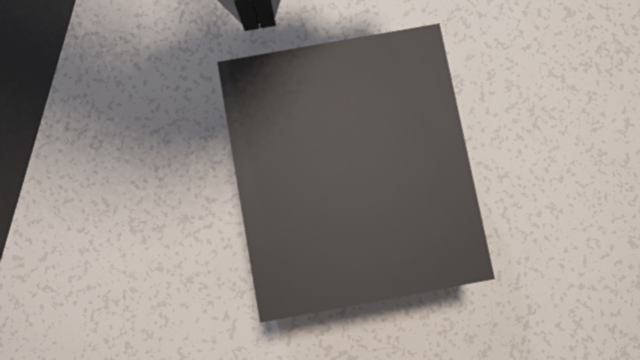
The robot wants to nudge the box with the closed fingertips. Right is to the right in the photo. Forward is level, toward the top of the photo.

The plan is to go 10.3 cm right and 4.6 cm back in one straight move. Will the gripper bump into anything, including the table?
Yes
